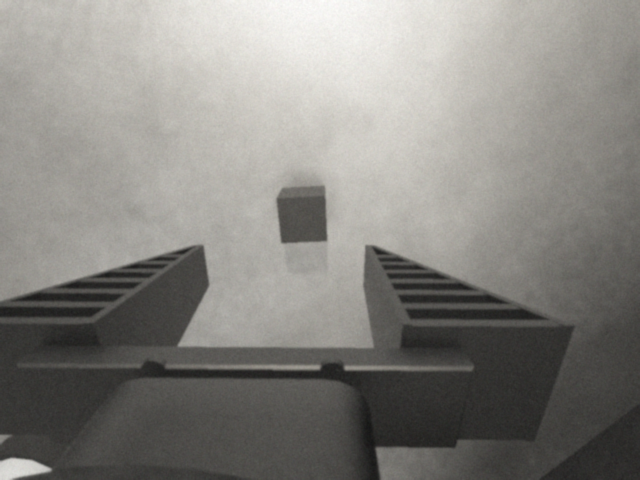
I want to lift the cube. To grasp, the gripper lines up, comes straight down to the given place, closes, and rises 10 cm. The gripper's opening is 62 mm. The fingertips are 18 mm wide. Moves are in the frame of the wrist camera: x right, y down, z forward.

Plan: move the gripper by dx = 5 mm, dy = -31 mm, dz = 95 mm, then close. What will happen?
It's held firmly, and lifts cleanly.

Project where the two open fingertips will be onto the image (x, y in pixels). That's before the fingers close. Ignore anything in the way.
[262, 209] and [351, 209]

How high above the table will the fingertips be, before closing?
7 mm

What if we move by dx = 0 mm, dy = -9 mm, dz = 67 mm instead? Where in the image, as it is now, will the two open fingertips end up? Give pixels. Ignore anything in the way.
[246, 241] and [348, 242]

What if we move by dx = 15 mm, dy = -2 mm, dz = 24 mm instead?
[256, 256] and [388, 257]

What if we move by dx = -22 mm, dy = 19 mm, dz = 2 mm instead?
[154, 313] and [309, 314]

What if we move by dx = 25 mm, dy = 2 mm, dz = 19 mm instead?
[277, 266] and [414, 266]

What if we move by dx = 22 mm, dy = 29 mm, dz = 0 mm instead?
[262, 338] and [420, 339]

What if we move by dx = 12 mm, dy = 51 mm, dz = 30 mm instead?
[252, 364] and [379, 365]

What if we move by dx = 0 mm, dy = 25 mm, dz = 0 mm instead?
[206, 329] and [364, 330]
